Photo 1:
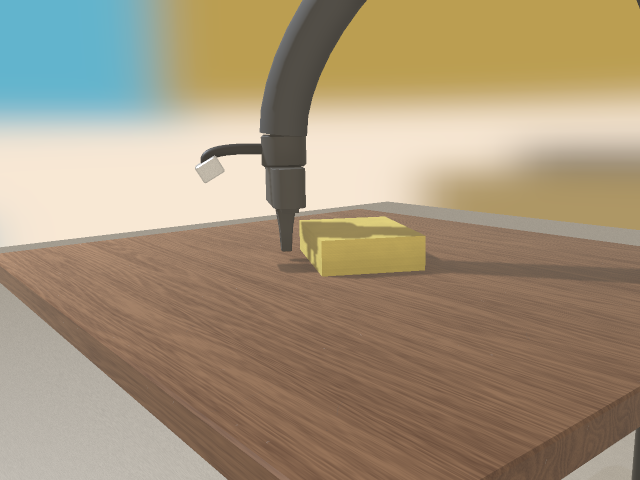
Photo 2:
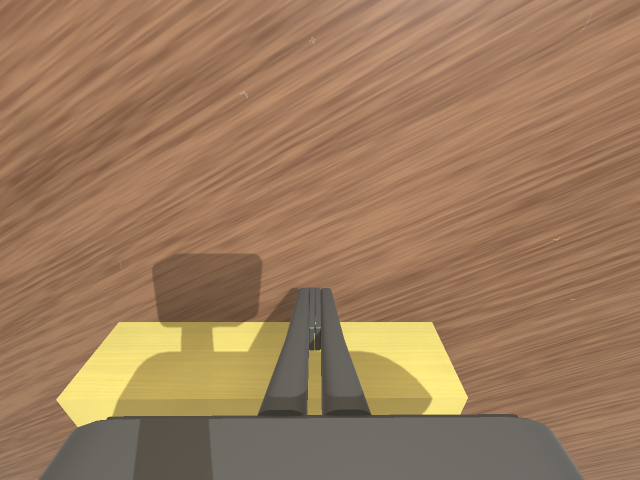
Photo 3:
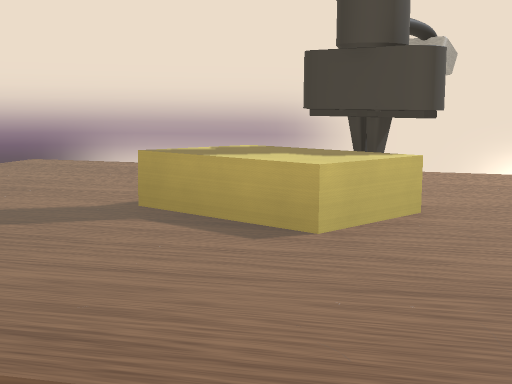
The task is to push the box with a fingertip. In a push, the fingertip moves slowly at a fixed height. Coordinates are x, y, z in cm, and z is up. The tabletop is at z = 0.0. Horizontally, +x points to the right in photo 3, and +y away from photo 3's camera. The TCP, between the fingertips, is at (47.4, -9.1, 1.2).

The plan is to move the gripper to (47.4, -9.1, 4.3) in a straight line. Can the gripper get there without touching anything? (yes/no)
yes
